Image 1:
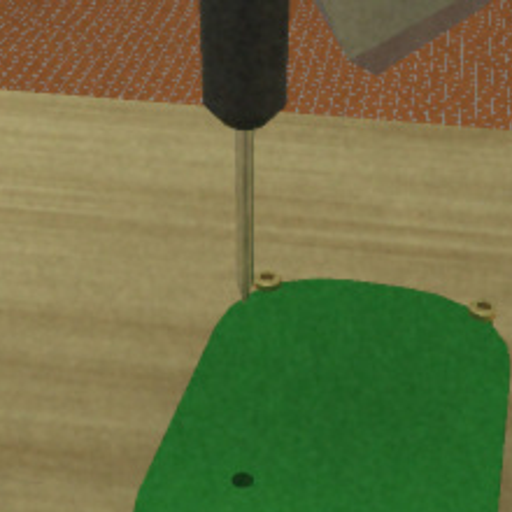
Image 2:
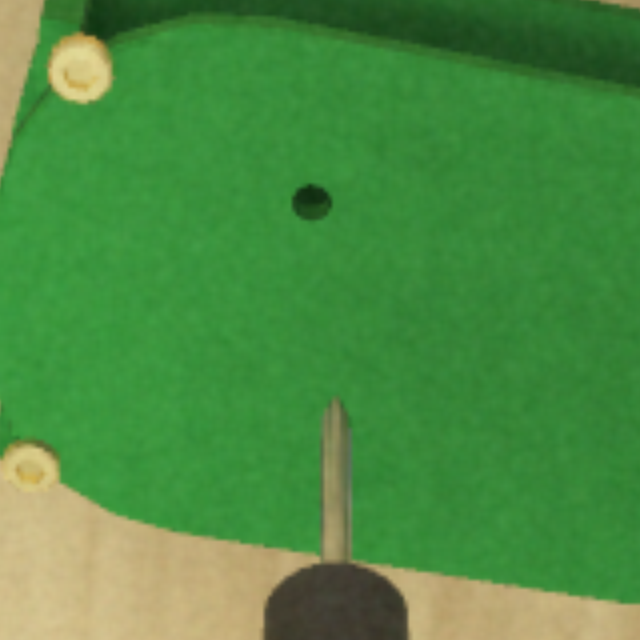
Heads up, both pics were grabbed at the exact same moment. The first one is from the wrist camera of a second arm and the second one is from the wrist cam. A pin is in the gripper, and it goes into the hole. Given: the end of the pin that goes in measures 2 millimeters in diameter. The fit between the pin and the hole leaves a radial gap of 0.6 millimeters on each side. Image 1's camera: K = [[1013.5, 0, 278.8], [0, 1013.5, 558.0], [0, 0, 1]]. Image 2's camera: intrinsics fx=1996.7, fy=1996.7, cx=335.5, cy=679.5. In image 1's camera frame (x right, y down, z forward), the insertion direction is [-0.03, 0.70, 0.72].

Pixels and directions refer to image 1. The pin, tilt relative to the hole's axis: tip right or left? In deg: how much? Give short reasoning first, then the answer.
Tip at x=245, y=303
30 mm back along its center line: x=244, y=30
If it were straight, that would be at x=245, y=30
The difference has a component of 0.9 px left
At about 10.42 px/mm, that's 0.9 / 10.42 = 0.1 mm
Its rear end leans asin(0.1 / 30) = 0° that way
Answer: 0°
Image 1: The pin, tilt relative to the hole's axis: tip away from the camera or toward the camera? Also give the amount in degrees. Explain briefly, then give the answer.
If it were straight, the pin would be seen about 58° from end-on
It's seen about 58° from end-on
Its rear end leans 58 - 58 = 0°
Answer: 0°
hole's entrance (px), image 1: x=242, y=480
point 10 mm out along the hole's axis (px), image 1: x=242, y=421
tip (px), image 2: x=336, y=396
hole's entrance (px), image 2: x=311, y=203
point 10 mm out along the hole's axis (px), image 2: x=311, y=270
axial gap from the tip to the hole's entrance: 26.0 mm
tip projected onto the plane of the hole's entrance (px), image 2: x=335, y=206
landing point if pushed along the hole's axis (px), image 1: x=244, y=471
